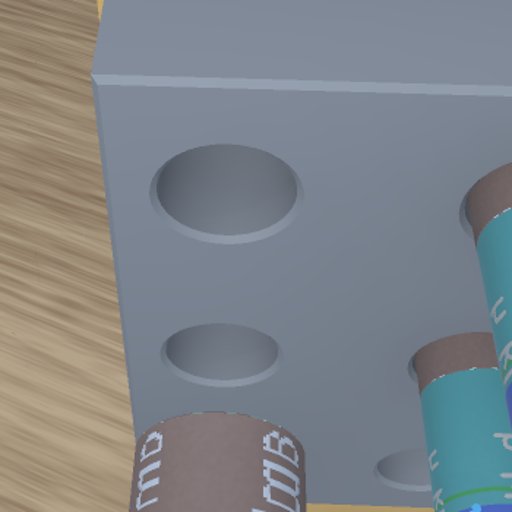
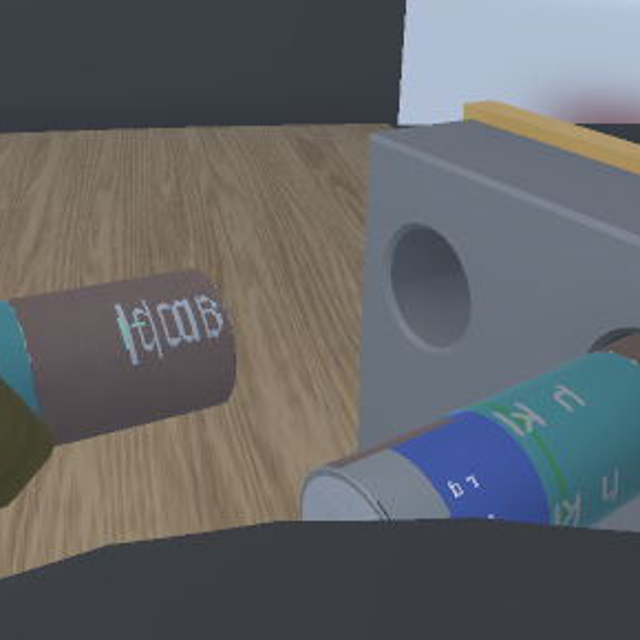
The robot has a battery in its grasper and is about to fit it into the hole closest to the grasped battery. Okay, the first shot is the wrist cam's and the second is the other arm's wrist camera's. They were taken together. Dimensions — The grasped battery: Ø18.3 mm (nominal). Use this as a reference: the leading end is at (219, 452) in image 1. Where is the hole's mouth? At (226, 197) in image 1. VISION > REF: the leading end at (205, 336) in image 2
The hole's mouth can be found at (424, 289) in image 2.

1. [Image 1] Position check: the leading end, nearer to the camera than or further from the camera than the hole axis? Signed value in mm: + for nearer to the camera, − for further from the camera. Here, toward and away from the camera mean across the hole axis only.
2.3

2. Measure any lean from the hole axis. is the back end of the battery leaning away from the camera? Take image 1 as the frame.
no

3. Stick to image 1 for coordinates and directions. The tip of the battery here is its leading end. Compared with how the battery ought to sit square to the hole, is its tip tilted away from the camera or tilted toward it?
Away from the camera

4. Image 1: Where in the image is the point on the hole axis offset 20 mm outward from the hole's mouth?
(222, 321)

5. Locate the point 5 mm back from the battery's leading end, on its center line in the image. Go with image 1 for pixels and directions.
(218, 496)

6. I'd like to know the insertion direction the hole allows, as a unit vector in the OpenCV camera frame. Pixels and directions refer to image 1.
[0.03, -0.75, 0.66]

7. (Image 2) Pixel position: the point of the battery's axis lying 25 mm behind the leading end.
(23, 374)

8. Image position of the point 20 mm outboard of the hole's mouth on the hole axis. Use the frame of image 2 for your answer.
(318, 320)

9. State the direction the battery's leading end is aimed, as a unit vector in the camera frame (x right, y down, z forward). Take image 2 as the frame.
[0.73, -0.11, 0.68]

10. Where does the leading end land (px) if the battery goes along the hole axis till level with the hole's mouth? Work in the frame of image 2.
(426, 276)

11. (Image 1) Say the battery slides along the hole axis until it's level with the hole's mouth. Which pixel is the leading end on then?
(227, 186)
